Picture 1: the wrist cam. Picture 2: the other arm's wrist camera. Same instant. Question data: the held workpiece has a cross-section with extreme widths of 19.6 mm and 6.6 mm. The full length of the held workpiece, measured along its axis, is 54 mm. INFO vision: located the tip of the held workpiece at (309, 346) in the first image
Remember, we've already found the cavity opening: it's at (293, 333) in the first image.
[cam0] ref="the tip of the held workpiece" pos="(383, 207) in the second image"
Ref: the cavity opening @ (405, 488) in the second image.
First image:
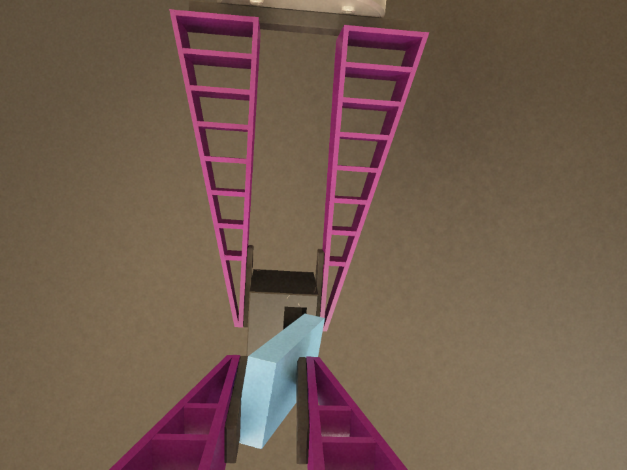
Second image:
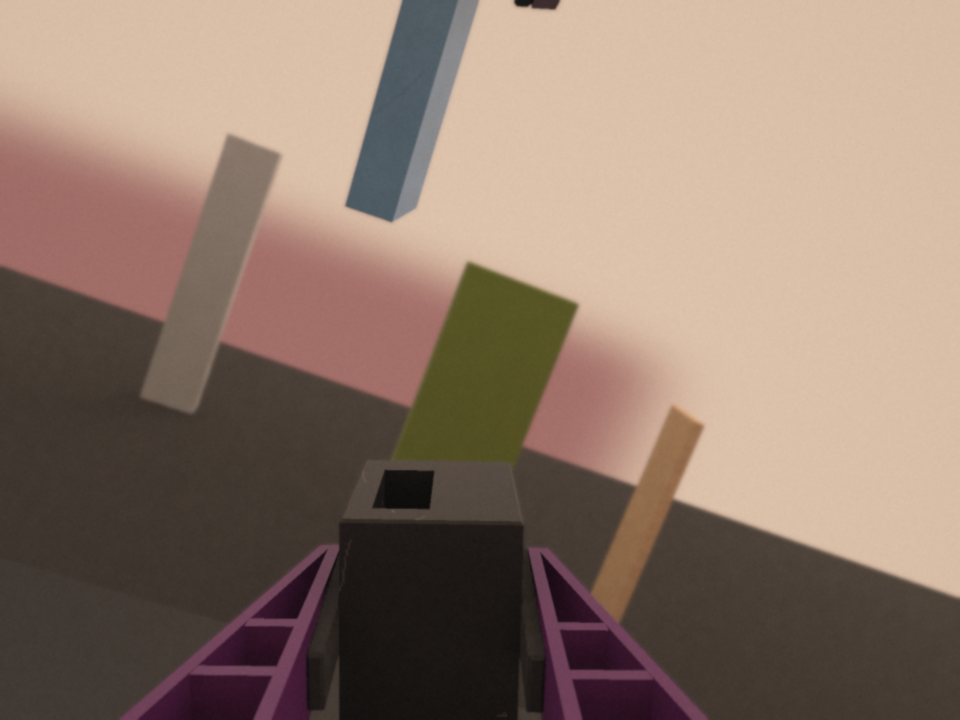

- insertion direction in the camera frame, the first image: [-0.06, -0.22, 0.97]
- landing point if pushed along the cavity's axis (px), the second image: (381, 515)
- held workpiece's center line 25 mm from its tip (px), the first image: (288, 367)
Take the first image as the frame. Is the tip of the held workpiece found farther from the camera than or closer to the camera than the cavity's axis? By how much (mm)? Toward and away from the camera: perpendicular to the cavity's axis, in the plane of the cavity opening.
13.7 mm closer
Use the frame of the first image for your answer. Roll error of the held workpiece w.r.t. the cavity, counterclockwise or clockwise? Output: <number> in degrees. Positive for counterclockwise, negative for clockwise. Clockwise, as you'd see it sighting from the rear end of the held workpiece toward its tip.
-5
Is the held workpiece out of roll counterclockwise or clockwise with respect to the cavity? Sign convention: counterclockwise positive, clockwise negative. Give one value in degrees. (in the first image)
-5
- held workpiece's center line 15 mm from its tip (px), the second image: (414, 102)
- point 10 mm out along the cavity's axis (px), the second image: (406, 428)
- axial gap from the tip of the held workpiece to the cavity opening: 45.0 mm
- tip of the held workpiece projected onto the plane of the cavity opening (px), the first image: (303, 299)
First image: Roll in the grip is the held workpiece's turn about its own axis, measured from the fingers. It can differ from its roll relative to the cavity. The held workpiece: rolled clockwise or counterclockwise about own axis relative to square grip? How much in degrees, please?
8 degrees clockwise
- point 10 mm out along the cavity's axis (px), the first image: (294, 343)
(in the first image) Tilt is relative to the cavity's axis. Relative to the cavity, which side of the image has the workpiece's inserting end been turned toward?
Right
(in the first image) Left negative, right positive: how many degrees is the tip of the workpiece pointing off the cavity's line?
15°
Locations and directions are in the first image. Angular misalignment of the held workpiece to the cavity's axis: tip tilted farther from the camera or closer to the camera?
farther
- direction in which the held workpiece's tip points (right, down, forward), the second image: [-0.31, 0.91, 0.28]
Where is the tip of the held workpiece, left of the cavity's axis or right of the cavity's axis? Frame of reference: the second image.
left
